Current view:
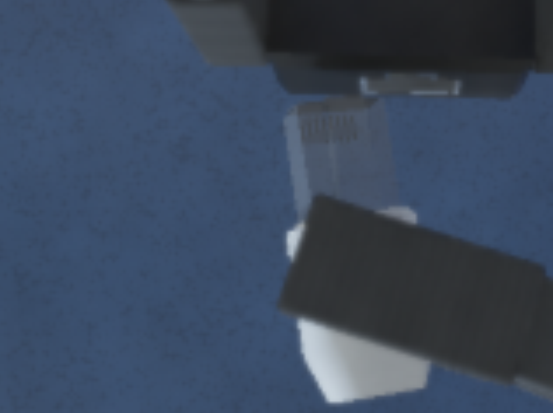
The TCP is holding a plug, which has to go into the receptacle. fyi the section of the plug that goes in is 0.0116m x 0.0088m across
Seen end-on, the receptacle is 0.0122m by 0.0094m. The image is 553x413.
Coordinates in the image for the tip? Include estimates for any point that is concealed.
(332, 106)

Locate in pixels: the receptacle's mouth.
(410, 86)

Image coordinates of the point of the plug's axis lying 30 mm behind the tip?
(368, 340)

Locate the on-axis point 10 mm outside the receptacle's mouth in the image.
(408, 158)

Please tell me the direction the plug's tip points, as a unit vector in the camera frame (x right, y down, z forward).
[-0.16, -0.97, 0.19]

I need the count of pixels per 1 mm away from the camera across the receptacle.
1.8

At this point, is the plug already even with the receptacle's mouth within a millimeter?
no

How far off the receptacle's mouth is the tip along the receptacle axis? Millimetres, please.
5 mm

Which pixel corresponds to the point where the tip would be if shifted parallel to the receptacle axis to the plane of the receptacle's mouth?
(334, 72)

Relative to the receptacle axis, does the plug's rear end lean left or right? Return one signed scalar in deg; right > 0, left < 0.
10

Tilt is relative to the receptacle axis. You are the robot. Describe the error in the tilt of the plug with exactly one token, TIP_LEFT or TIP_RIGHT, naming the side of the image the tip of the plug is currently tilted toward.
TIP_LEFT

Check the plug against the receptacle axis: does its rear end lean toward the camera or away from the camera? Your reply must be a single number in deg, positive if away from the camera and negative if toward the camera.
-1

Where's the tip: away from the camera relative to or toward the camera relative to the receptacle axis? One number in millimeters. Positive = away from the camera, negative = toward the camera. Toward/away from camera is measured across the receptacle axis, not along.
-6

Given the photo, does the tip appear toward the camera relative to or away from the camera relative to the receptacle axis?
toward

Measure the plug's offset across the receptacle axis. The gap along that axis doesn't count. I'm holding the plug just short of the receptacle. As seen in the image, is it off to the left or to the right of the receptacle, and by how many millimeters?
To the left, 10 mm

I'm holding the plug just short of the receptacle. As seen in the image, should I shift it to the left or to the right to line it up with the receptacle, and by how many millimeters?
To the right, 10 mm

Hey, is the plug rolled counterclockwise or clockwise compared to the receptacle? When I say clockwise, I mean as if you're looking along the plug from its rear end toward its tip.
clockwise
